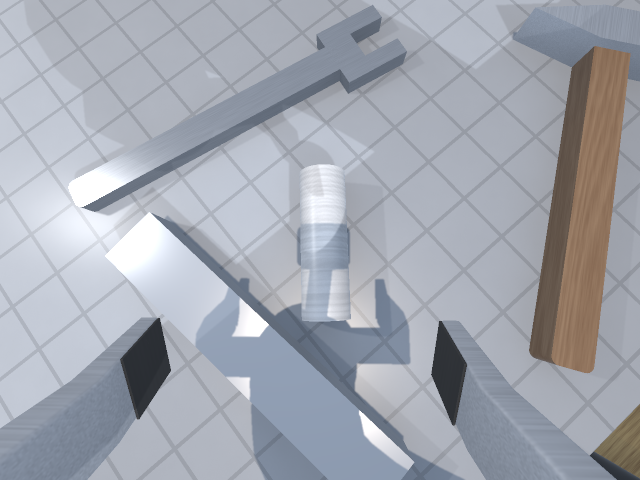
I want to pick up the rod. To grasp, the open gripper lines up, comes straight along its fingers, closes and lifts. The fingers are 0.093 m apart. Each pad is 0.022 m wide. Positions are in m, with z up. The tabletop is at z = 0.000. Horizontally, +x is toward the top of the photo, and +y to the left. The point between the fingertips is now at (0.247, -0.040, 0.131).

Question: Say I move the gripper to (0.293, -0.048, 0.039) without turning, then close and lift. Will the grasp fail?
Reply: Yes

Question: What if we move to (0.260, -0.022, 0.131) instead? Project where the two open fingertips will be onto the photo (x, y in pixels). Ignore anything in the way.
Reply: (117, 306) and (378, 309)

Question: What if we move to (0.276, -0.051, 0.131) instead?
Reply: (201, 261) and (458, 262)
